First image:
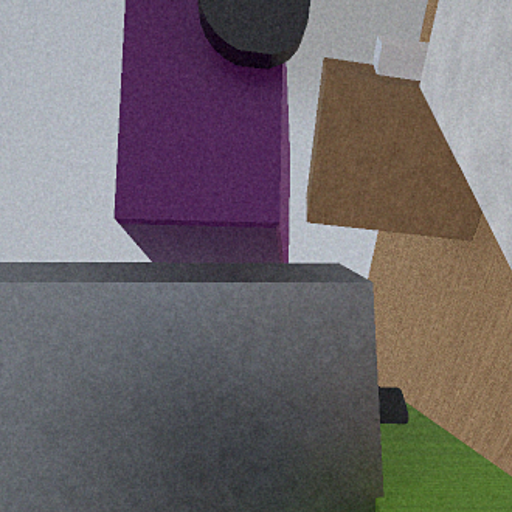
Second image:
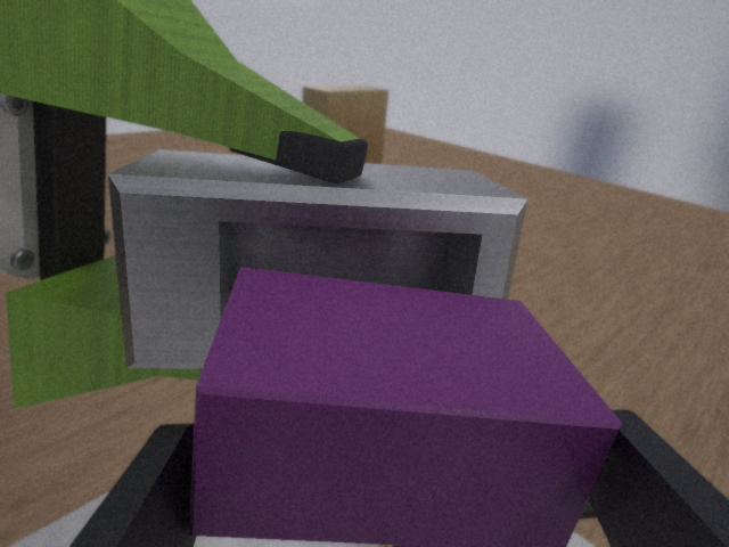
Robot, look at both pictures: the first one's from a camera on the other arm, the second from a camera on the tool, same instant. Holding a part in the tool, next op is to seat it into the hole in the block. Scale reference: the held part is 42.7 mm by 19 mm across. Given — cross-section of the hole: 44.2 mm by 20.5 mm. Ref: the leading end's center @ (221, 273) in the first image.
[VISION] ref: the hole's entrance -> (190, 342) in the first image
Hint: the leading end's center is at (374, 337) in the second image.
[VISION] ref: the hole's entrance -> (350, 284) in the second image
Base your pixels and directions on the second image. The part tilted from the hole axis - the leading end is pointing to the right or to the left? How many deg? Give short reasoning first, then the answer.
Leading end at (374, 337)
20 mm back along its center line: (391, 422)
If it were straight, that would be at (397, 416)
The difference has a component of 6.8 px to the left
At about 8.32 px/mm, that's 6.8 / 8.32 = 0.8 mm
Its tail end leans asin(0.8 / 20) = 2° that way, so its leading end points to the right
Answer: 2° right

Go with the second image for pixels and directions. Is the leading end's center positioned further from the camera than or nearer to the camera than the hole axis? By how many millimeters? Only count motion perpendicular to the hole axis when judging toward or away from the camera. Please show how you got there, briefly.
The second image: leading end at (374, 337), hole at (350, 284)
The first image: leading end at (221, 273), hole at (190, 342)
Let g be the gap along the axis, d the offset away from the second image's camera, and s the offset to the right in the second image
s ≈ 1.6 mm
In the second image it looks 9.0 mm out along the axis: 0.39 g + 0.92 d - 0.02 s = 9.0
In the first image it looks 10.4 mm out along the axis: 0.98 g - 0.04 d - 0.18 s = 10.4
Solving: g = 11.1 mm, d = 5.1 mm
Answer: 5.1 mm further

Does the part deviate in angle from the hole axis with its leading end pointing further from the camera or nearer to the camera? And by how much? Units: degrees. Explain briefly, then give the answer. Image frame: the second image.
If it were straight, the part would be seen about 29° from end-on
It's seen about 31° from end-on
Its tail end leans 31 - 29 = 2° further from the camera, so its leading end points nearer to the camera
Answer: 2° nearer

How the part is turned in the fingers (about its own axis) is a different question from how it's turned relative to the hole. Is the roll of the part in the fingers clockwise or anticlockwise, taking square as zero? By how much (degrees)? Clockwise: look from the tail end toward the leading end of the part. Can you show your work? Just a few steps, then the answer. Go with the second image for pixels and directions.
Across its leading end, its midline runs from (239, 323) to (500, 351)
Square in the fingers, that would run from (240, 346) to (504, 329)
So it's rolled about 11° clockwise
Answer: 11° clockwise

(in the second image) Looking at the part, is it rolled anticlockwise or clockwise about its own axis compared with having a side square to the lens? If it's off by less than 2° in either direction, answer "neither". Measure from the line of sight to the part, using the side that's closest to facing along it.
clockwise

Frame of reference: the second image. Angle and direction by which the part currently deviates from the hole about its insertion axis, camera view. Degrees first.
5° clockwise

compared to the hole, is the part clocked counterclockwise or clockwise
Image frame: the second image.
clockwise

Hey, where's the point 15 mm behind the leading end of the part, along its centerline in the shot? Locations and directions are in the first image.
(224, 178)

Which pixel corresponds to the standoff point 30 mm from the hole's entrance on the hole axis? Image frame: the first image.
(188, 144)

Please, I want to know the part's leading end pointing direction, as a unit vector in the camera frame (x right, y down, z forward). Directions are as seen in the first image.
[-0.01, 0.99, -0.12]

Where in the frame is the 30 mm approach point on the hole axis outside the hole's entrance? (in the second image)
(373, 380)

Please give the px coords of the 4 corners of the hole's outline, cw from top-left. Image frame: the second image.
(218, 221), (482, 234), (464, 339), (220, 335)

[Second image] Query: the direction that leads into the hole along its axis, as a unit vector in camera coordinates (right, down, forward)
[-0.12, -0.35, 0.93]

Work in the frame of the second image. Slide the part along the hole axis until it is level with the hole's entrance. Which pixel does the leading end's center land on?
(366, 308)

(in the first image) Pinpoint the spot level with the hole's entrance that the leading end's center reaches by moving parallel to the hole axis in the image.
(222, 345)
